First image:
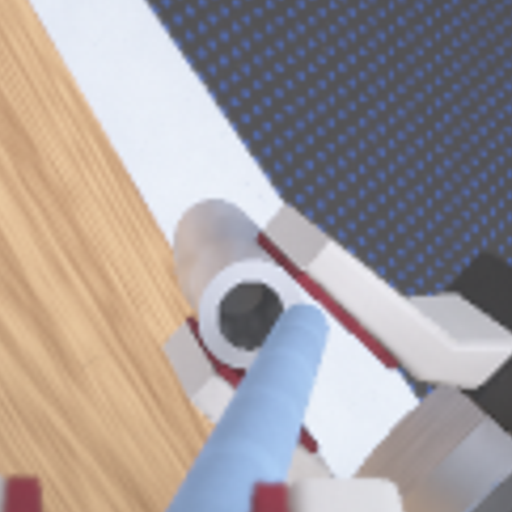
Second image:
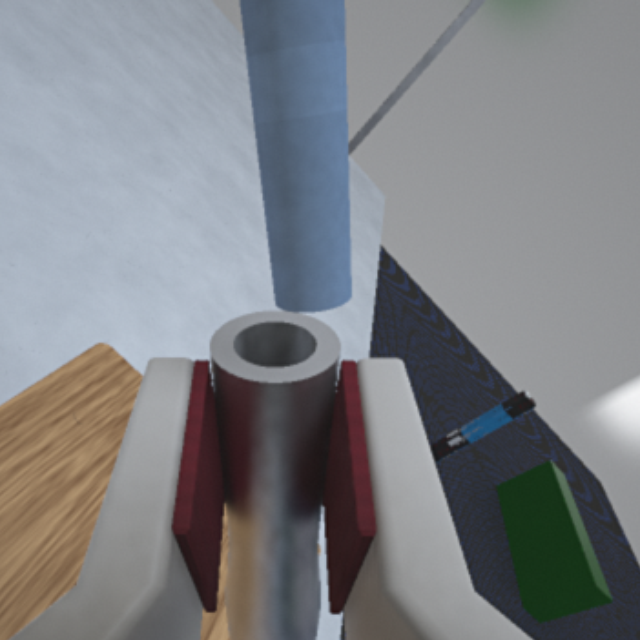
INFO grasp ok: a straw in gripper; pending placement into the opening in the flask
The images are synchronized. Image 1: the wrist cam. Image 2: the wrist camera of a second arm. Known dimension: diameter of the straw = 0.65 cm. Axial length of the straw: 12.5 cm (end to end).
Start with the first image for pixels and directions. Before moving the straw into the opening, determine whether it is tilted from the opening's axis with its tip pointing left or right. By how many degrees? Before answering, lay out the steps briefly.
Tip at (302, 330)
50 mm back along its center line: (260, 427)
If it were straight, that would be at (374, 430)
The difference has a component of 112.7 px left
At about 12.19 px/mm, that's 112.7 / 12.19 = 9.2 mm
Its tail end leans asin(9.2 / 50) = 11° that way, so its tip points right
So: 11° right
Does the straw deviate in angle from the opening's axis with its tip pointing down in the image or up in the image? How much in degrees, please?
0°
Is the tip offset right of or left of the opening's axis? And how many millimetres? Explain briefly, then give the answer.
Tip at (302, 330), opening at (250, 315)
Gap along the axis ≈ 7.5 mm
Pushed straight in, it lands at (295, 321)
Its miss has a component of 44.8 px right
Scale that way ≈ 7.82 px/mm
Offset = 44.8 / 7.82 = 5.7 mm
So: 5.7 mm right
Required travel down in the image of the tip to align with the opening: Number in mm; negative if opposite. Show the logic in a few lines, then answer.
Tip at (302, 330), opening at (250, 315)
Gap along the axis ≈ 7.5 mm
Pushed straight in, it lands at (295, 321)
Its miss has a component of 5.3 px down in the image
Scale that way ≈ 8.08 px/mm
Offset = 5.3 / 8.08 = 0.7 mm
So: -0.7
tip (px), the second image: (313, 298)
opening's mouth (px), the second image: (274, 343)
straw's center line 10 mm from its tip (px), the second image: (303, 165)
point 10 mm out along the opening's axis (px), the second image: (275, 246)
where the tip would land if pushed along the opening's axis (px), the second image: (308, 370)
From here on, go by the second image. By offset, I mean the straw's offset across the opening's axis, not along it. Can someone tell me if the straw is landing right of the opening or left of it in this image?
It's landing right of it.
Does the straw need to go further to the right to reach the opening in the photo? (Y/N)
N
